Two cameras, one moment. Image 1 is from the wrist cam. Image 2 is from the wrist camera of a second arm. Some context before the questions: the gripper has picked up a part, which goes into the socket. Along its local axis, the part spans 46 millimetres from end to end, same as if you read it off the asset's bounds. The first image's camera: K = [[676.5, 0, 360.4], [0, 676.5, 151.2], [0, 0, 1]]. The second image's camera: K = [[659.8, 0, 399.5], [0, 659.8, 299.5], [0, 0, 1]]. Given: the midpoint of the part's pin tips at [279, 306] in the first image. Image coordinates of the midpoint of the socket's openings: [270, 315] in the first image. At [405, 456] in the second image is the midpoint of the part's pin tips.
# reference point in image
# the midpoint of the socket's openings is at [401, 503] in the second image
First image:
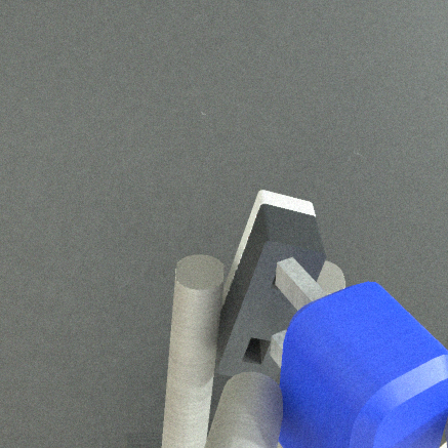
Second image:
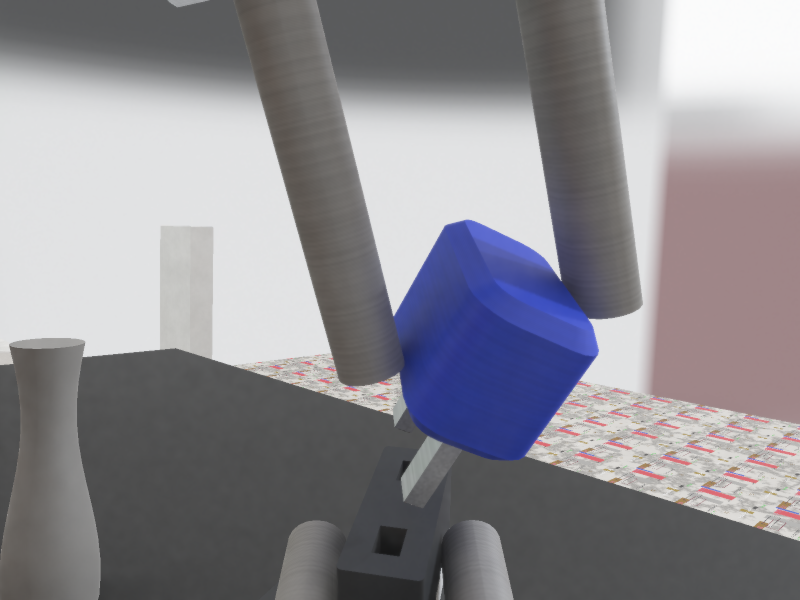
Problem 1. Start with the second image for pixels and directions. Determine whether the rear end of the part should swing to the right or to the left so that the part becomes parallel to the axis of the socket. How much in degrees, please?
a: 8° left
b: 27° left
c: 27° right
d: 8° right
b
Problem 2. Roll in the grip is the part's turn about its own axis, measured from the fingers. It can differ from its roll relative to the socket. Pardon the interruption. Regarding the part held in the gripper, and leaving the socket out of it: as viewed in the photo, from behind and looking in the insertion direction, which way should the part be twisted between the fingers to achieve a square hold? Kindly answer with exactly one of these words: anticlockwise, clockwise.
anticlockwise
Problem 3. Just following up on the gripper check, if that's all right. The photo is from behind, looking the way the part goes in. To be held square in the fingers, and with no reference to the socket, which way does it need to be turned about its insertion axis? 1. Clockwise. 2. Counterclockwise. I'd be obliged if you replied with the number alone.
2
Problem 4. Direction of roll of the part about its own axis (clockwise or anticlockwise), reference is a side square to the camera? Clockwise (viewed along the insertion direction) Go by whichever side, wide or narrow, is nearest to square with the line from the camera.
anticlockwise
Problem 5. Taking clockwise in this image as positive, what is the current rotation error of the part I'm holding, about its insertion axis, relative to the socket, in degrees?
-18°
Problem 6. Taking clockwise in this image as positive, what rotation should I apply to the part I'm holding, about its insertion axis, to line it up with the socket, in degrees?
+18°
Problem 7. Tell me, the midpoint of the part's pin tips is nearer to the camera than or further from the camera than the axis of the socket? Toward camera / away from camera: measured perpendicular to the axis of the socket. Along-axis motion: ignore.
further
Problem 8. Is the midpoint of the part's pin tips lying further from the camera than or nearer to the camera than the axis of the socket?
further
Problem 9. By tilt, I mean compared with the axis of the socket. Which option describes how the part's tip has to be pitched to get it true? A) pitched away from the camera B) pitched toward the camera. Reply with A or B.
B
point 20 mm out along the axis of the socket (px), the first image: [277, 372]
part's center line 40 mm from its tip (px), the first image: [387, 434]
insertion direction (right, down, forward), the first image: [-0.19, -0.40, 0.90]
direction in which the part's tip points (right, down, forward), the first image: [-0.60, -0.46, 0.66]
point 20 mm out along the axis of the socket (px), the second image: [401, 412]
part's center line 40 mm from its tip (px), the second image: [507, 294]
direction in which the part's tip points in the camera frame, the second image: [-0.46, 0.81, 0.36]
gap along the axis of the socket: 6.1 mm
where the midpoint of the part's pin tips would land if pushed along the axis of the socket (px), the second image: [405, 481]
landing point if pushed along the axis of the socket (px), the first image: [277, 291]
